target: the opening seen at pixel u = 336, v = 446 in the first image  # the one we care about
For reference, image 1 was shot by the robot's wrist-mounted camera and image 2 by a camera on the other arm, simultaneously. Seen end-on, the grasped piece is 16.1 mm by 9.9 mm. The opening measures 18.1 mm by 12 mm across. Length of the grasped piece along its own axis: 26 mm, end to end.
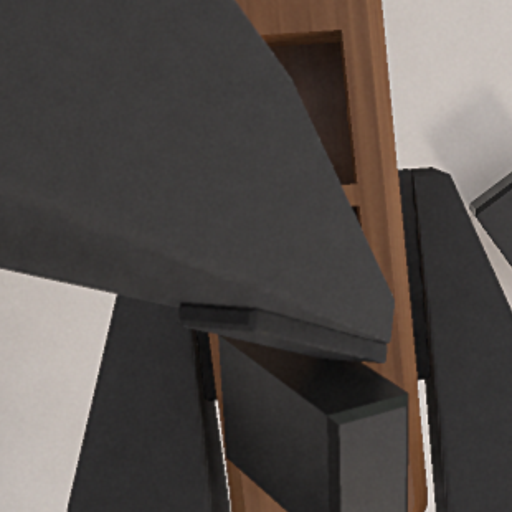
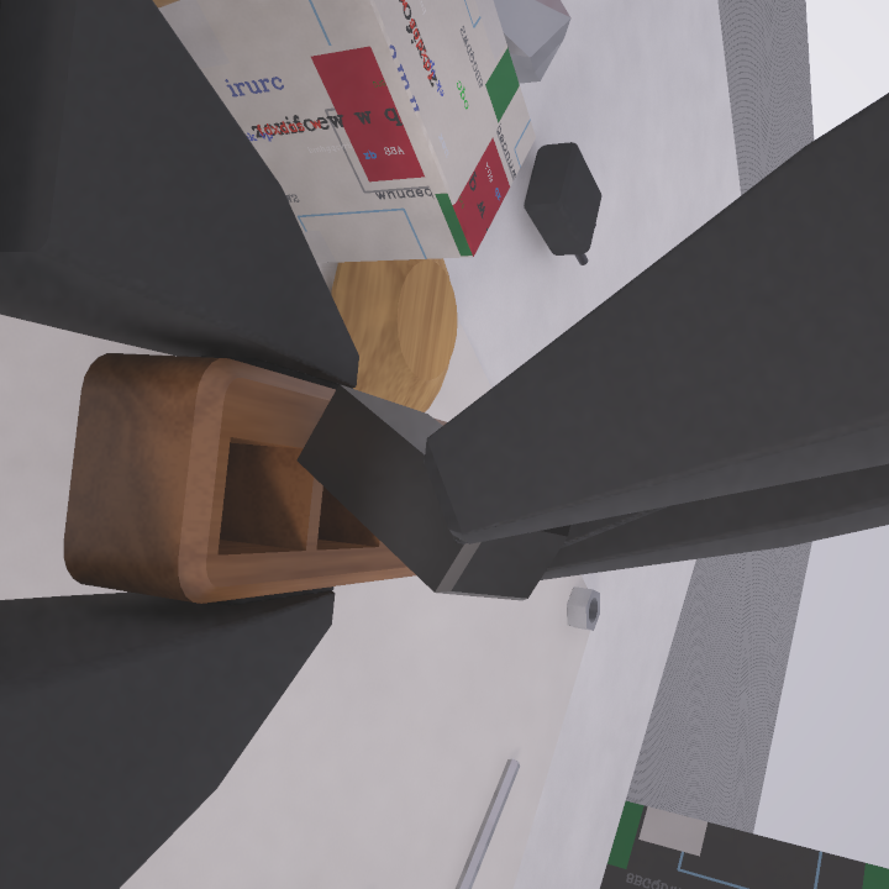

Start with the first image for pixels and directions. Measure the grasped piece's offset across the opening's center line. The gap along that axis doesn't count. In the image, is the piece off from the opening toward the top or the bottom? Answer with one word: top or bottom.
top
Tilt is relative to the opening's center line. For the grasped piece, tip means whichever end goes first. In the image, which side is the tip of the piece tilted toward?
Left
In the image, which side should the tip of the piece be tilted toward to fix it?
Right
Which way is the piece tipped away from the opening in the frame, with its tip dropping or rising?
rising
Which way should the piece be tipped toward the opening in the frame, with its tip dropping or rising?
dropping
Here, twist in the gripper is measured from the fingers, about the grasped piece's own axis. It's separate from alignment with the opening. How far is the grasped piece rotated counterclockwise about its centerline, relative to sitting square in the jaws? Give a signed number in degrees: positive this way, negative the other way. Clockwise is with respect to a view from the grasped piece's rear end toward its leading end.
21
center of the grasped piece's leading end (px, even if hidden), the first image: [256, 385]
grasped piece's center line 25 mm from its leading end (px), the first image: [366, 470]
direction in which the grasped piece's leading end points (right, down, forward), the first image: [-0.61, -0.39, 0.70]
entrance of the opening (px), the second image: [271, 498]
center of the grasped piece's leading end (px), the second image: [361, 432]
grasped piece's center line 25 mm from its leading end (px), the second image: [502, 554]
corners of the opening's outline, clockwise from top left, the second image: [230, 436], [316, 450], [306, 550], [217, 555]
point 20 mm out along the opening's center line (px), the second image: [440, 516]
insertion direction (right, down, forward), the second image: [-0.93, -0.07, 0.36]
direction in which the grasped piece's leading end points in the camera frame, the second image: [-0.63, -0.51, 0.59]
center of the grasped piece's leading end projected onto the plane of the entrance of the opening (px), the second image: [321, 429]
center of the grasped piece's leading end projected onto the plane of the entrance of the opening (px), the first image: [258, 378]
